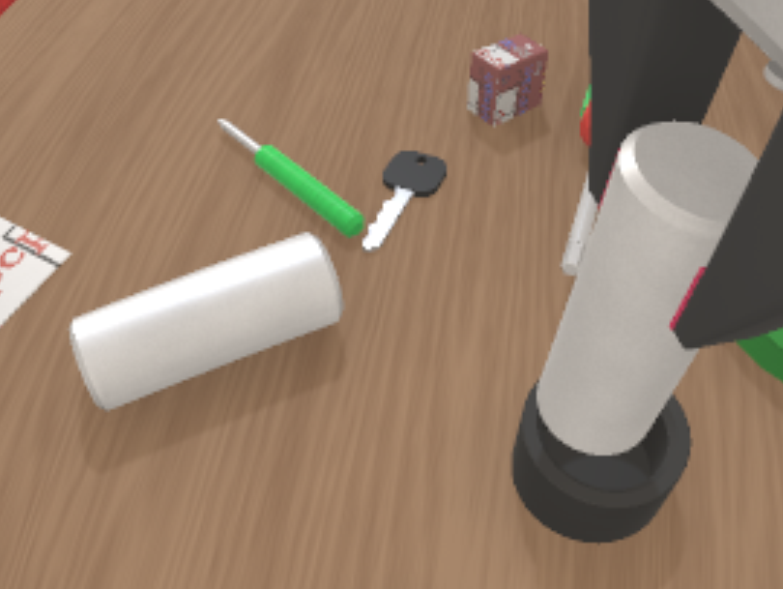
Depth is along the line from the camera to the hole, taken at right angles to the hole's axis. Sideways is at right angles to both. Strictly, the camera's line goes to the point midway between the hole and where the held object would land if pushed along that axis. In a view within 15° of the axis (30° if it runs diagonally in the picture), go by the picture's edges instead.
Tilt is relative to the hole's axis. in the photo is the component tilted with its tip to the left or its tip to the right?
left
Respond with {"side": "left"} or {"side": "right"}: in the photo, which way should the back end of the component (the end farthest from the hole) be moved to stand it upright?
{"side": "left"}
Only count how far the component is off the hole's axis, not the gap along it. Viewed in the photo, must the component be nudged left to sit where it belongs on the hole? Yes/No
No
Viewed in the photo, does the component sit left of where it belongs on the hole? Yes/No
Yes
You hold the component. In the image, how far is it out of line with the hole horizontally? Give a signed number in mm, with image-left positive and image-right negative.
+5 mm
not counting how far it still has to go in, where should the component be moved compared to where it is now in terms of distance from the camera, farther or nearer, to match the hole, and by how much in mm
farther, 4 mm
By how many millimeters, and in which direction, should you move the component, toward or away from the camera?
4 mm away from the camera
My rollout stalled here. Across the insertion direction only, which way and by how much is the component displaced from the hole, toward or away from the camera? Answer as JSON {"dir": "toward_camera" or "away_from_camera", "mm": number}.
{"dir": "toward_camera", "mm": 4}
